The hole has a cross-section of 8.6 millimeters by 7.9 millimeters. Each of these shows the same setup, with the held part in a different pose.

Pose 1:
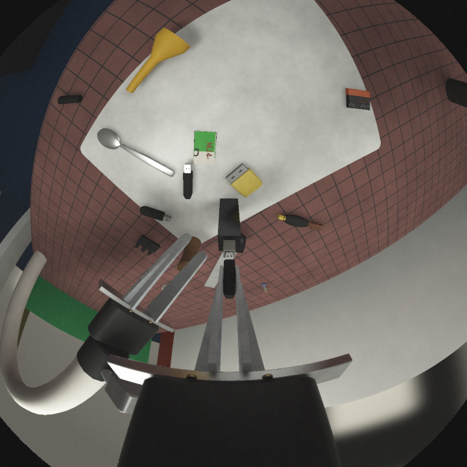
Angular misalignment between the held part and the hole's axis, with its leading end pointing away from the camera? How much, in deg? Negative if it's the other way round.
-0.3

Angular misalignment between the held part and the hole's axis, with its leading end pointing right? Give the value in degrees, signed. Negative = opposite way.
0.3

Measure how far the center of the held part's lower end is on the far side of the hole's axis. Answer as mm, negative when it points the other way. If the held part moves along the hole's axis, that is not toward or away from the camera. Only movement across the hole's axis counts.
0

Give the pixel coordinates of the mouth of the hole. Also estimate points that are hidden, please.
(229, 253)

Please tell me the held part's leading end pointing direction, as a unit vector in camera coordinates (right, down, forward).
[0.01, -0.70, 0.71]

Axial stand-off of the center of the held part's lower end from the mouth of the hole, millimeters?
0 mm

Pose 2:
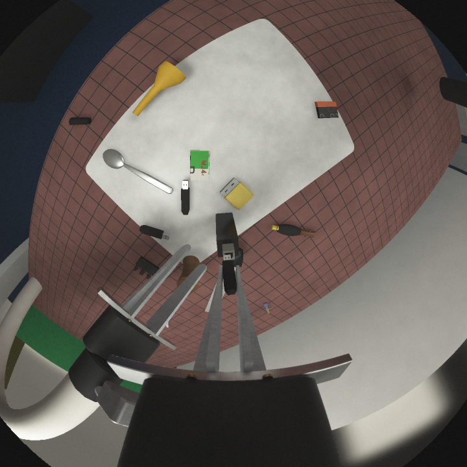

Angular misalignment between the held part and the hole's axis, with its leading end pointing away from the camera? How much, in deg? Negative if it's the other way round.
0.0

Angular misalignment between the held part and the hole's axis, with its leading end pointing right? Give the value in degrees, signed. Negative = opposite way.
0.0

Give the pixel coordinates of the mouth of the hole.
(228, 255)

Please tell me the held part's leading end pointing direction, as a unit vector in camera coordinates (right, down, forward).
[-0.07, -0.51, 0.86]

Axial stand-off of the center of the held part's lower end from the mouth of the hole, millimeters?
3 mm

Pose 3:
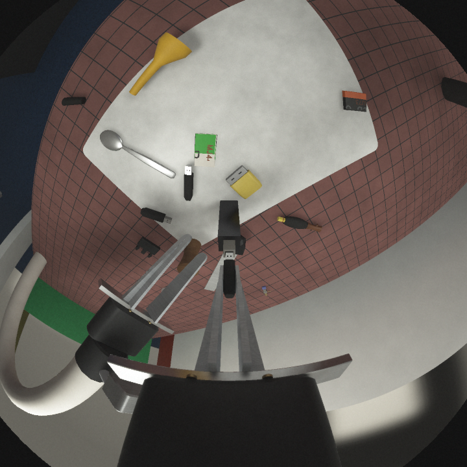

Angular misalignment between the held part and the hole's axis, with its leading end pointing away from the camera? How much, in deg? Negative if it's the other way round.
0.0

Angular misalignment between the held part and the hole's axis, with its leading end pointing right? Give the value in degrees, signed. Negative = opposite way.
0.0

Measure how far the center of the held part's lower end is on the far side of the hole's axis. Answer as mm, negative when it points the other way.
0

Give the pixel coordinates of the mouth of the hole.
(229, 253)

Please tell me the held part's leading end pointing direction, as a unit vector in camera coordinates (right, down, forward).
[0.00, -0.67, 0.74]

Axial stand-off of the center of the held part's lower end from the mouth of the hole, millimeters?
1 mm

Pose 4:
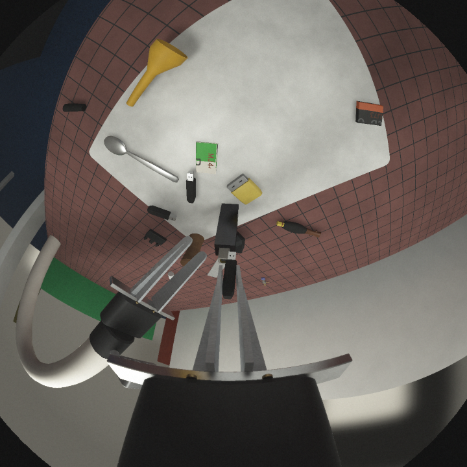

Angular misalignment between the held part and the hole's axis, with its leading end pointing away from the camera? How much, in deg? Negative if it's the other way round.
3.0

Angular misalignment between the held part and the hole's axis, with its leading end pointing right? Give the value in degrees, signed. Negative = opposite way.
0.6

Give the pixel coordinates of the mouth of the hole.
(223, 261)

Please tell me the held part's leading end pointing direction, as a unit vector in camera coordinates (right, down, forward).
[0.11, -0.73, 0.67]

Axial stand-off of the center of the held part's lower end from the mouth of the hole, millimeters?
5 mm
